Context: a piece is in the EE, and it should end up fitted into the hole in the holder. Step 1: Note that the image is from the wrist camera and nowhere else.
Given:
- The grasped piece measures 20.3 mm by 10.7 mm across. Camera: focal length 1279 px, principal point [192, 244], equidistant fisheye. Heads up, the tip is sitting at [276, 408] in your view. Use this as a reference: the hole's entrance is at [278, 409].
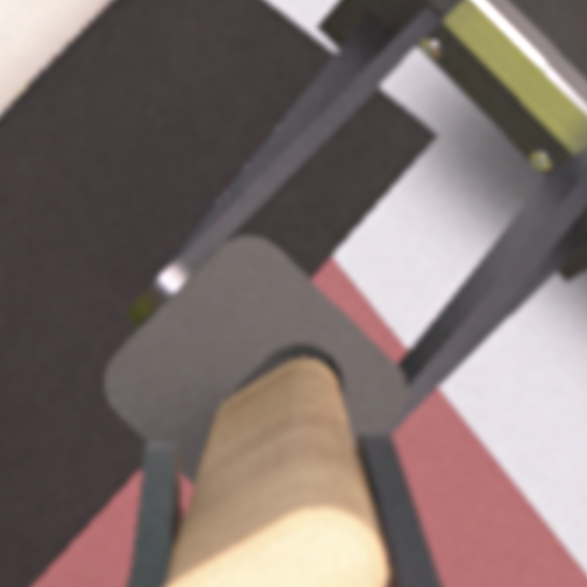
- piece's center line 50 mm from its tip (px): [273, 482]
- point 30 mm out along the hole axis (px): [286, 444]
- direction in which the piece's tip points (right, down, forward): [0.07, -0.04, 1.00]
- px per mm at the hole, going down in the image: 6.4
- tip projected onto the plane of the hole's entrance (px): [276, 408]
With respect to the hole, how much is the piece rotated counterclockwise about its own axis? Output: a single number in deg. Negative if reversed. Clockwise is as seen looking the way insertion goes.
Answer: -14
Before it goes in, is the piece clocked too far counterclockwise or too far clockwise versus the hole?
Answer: clockwise
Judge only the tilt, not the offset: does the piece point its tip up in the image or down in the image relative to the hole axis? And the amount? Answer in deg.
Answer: up, 1 degree
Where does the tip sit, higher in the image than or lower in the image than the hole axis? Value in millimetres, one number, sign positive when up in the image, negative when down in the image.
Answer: 0.2
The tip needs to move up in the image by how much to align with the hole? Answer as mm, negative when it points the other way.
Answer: -0.2
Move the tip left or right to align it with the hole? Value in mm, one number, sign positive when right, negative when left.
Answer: 0.3
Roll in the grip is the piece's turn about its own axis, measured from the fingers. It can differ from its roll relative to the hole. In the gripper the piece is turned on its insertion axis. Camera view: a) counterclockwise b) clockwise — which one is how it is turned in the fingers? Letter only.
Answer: a
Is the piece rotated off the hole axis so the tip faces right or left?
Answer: right
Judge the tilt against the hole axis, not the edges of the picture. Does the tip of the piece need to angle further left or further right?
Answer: Further left
